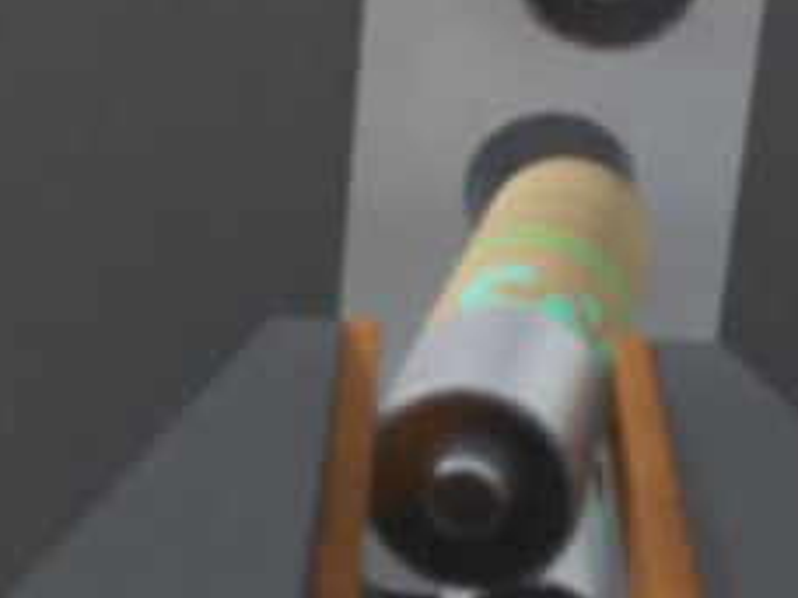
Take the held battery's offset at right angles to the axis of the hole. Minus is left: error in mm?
1.2 mm

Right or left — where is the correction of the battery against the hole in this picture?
Left

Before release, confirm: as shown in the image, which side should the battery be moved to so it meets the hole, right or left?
Left

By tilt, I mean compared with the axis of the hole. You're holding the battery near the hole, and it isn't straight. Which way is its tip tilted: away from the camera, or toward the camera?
away

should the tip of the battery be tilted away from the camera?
no

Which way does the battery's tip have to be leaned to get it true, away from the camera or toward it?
Toward

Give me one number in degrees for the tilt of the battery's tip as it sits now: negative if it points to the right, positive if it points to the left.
-10°

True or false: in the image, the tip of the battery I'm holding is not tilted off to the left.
True
